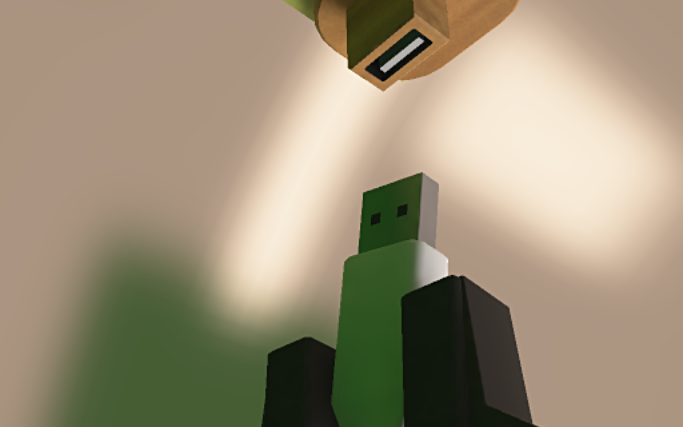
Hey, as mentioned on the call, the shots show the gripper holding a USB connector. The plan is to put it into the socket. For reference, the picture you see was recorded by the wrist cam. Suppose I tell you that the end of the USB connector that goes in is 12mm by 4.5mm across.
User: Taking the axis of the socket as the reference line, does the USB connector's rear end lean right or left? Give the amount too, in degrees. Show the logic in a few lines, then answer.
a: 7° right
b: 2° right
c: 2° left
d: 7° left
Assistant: Tip at [400, 187]
30 mm back along its center line: [387, 371]
If it were straight, that would be at [410, 361]
The difference has a component of 24.5 px left
At about 6.98 px/mm, that's 24.5 / 6.98 = 3.5 mm
Its rear end leans asin(3.5 / 30) = 7° that way, so its tip points right
=> d

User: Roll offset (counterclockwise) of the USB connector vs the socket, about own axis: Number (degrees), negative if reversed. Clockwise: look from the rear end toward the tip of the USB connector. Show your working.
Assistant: Across its tip, its midline runs from [371, 197] to [431, 177]
Matched to the socket, that would run from [374, 198] to [428, 175]
So it's rolled about 6° clockwise
=> -6

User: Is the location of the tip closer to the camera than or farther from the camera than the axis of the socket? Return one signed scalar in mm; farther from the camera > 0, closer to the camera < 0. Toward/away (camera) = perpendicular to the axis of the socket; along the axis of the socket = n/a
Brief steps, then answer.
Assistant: Tip at [400, 187], socket at [398, 56]
Gap along the axis ≈ 28.1 mm
Pushed straight in, it lands at [392, 53]
Its miss has a component of 3.5 px closer to the camera
Scale that way ≈ 4.39 px/mm
Offset = 3.5 / 4.39 = 0.8 mm
=> -0.8

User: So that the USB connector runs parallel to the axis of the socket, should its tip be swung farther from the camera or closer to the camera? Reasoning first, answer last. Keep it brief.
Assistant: If it were straight, the USB connector would be seen about 54° from end-on
It's seen about 61° from end-on
Its rear end leans 61 - 54 = 7° farther from the camera, so its tip points closer to the camera
=> Farther

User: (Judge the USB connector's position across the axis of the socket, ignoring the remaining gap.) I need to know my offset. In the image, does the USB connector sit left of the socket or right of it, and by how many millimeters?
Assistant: Left of it, 0.9 mm

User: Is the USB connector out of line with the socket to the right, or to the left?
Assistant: left

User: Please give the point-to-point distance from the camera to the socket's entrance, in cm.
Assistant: 14.9 cm

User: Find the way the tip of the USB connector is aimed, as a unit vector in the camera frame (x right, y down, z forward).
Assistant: [0.07, -0.95, 0.29]

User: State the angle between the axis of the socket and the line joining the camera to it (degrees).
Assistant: 45°

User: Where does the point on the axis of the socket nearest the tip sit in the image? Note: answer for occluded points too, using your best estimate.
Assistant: [406, 190]

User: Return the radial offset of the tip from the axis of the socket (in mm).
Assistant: 1.2 mm
